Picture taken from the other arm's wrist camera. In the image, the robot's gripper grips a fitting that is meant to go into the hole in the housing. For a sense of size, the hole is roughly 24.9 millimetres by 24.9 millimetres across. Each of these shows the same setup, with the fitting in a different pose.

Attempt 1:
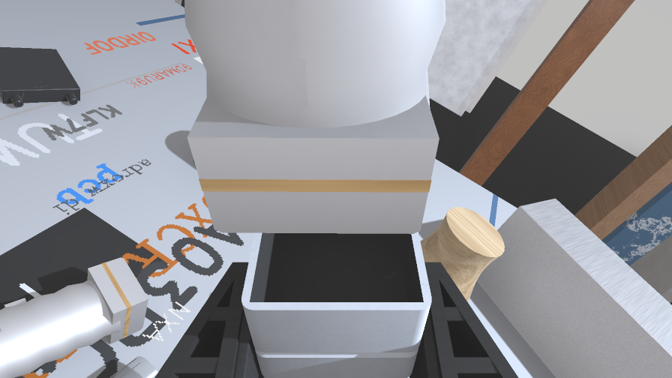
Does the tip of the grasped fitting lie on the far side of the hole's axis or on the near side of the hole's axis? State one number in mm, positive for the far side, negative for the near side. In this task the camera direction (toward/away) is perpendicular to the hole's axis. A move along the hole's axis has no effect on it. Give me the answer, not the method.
0
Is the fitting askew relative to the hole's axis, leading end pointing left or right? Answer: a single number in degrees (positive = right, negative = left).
0
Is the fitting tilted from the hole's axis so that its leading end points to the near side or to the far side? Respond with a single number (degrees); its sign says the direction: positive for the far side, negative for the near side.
0
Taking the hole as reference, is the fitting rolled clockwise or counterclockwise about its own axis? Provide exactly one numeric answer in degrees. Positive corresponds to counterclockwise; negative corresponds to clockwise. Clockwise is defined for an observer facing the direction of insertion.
0
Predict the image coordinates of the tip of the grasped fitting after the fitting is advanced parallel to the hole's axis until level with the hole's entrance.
[323, 236]

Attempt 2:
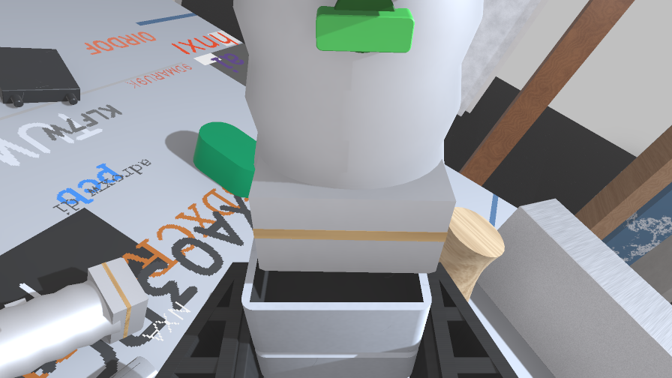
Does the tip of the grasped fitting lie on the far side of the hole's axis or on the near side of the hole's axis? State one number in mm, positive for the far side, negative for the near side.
2
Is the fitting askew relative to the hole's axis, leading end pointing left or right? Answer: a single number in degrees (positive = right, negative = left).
-1
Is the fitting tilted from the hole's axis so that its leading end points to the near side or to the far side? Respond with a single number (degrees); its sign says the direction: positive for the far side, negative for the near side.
-1
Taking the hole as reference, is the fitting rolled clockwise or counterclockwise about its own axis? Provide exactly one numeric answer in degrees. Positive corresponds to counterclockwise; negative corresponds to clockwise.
0
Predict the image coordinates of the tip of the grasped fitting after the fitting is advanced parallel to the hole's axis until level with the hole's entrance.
[345, 228]

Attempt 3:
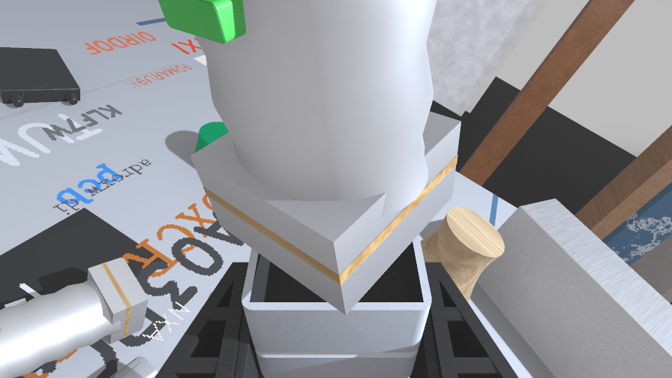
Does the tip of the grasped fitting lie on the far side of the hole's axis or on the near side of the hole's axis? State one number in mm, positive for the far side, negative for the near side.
-2
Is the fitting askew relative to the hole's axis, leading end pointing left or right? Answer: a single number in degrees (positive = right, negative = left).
6
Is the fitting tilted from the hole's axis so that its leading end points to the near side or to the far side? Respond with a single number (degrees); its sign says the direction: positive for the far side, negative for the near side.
1
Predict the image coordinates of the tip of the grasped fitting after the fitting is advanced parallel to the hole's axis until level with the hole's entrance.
[336, 246]

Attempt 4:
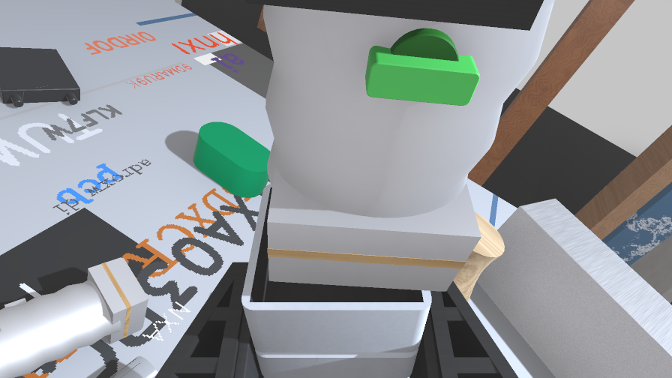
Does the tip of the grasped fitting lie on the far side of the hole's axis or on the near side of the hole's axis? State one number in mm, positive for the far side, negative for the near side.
0
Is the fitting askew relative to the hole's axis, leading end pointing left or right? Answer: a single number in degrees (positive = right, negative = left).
-6
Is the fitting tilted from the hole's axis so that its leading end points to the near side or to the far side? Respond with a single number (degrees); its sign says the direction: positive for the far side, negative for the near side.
6
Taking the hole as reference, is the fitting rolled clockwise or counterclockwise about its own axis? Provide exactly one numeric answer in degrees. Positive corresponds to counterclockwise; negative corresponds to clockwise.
0
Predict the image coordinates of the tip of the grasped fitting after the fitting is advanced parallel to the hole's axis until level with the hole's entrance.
[354, 237]
